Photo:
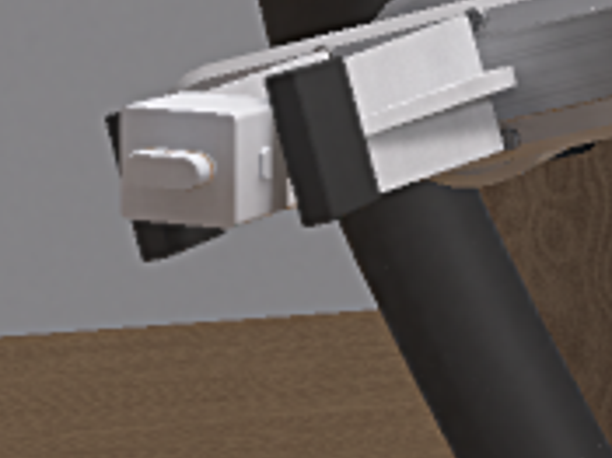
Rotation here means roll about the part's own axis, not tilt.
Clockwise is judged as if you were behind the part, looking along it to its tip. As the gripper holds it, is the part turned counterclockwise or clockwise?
Counterclockwise
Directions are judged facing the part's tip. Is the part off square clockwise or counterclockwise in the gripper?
Clockwise
